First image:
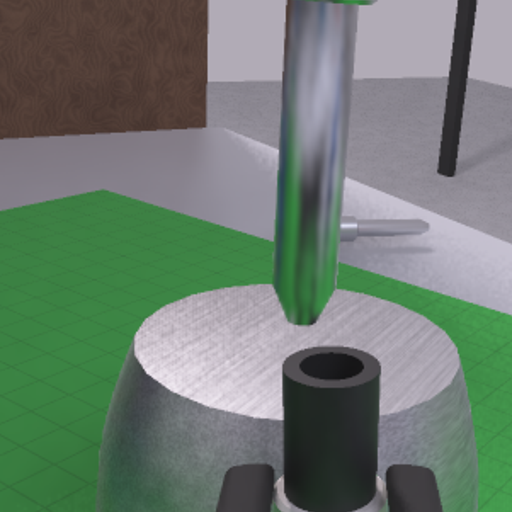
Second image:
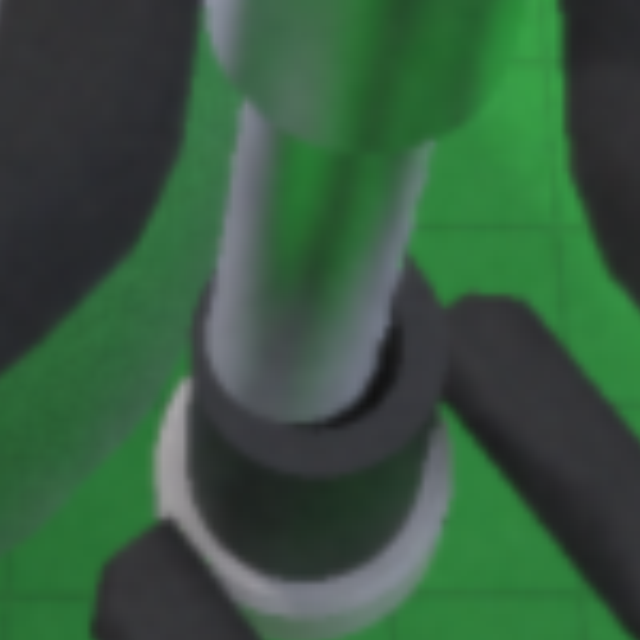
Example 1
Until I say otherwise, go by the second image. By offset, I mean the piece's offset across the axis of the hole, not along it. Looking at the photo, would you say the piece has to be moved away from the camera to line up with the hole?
Yes
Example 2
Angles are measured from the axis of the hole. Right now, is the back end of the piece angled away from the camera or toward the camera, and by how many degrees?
Away from the camera, 2.7 degrees
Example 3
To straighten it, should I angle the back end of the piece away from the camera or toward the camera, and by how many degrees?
Toward the camera, 2.7 degrees
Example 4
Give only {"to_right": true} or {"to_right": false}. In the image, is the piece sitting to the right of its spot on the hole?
{"to_right": false}
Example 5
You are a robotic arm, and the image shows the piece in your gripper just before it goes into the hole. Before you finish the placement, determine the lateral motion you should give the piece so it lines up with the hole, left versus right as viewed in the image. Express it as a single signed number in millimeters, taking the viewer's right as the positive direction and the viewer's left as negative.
+1.4 mm
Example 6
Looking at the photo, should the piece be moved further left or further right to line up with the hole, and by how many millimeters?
Further right, 1.4 mm
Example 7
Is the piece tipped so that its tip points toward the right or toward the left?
Its tip points toward the left.
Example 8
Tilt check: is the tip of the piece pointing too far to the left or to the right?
left
